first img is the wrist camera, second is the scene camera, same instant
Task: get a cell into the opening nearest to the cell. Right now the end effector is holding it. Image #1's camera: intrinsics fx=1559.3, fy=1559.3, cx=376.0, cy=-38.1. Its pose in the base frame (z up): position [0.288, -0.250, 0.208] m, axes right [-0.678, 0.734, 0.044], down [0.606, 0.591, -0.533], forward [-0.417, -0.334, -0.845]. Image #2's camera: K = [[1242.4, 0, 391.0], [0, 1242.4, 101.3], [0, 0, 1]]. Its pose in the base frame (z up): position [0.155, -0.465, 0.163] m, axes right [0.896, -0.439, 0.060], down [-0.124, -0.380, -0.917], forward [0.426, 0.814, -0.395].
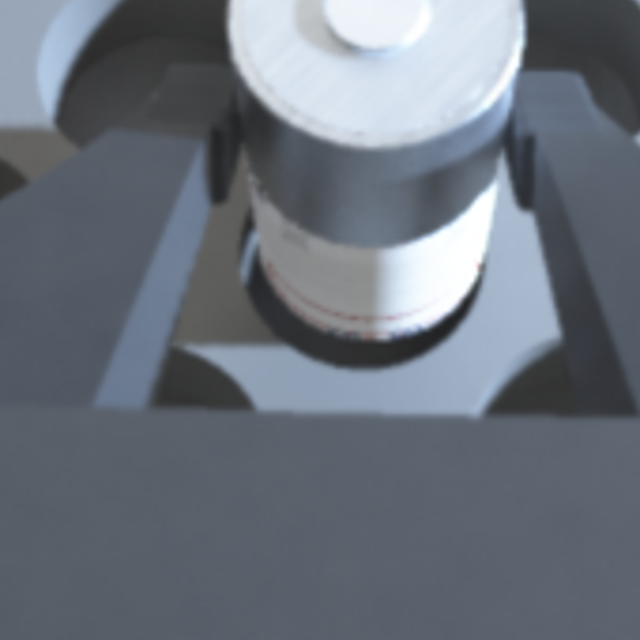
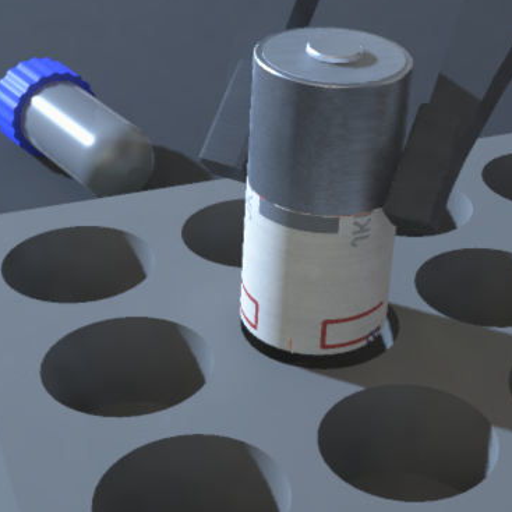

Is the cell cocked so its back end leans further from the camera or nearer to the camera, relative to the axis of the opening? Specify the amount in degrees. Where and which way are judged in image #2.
0 degrees

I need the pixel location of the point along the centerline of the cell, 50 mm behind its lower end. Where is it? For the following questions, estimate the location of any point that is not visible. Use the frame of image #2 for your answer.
[334, 53]

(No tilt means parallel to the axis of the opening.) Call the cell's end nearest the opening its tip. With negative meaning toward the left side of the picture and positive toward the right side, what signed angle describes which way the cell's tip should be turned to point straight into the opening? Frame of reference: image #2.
+2°

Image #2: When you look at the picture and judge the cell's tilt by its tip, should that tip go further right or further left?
The tip should go further right.

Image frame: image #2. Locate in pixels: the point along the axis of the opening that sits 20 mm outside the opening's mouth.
[324, 224]

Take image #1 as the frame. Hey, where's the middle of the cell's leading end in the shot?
[371, 230]

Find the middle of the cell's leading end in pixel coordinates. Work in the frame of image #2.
[313, 313]

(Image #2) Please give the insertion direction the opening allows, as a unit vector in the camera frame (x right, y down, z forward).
[-0.06, 0.92, 0.40]

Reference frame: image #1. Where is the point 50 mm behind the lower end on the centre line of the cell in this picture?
[375, 12]

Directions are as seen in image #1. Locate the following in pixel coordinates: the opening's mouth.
[362, 249]

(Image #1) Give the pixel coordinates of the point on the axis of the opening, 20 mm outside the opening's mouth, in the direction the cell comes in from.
[369, 177]

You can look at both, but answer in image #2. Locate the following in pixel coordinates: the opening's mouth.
[320, 322]

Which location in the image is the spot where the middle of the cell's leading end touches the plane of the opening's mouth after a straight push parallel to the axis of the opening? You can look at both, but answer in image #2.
[312, 324]

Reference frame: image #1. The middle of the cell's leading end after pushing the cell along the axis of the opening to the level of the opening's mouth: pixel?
[370, 238]

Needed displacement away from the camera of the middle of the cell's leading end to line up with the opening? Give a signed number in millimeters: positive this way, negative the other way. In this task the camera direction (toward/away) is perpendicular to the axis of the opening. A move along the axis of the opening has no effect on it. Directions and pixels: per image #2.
0.9
